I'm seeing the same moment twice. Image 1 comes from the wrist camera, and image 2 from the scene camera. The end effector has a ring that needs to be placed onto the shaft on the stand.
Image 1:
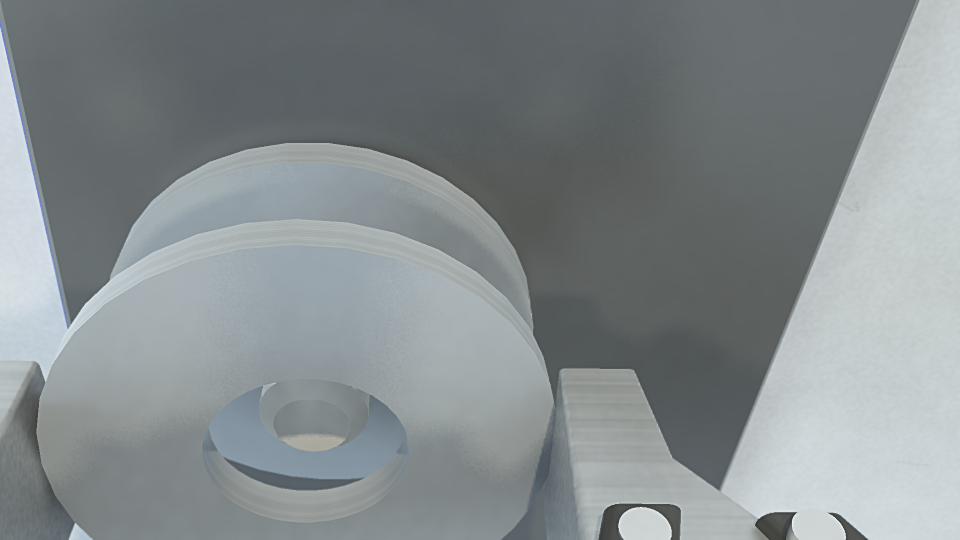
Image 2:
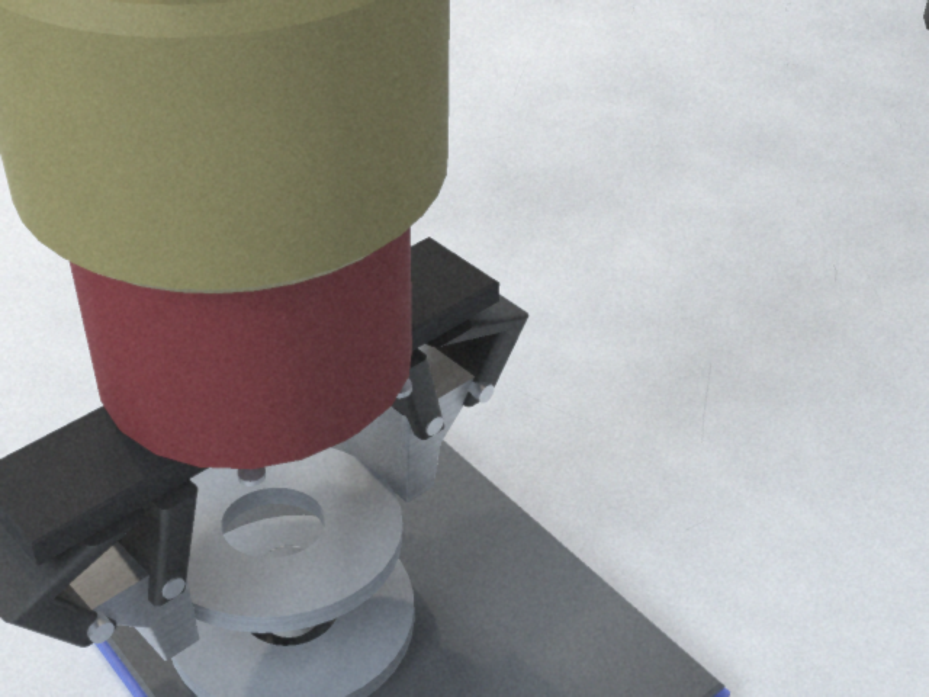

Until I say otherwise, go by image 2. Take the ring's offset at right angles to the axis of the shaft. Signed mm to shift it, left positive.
-2.0 mm
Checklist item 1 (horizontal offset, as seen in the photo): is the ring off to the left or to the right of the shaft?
Left
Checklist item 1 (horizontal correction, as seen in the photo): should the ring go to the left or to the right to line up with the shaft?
Right
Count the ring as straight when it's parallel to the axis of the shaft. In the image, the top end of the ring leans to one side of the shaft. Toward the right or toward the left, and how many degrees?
Toward the right, 2°
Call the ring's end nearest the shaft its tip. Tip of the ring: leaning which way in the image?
Left
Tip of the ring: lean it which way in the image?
Right
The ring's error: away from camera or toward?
Away from the camera.
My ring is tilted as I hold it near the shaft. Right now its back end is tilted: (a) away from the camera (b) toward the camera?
a
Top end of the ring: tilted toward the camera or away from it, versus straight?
Away
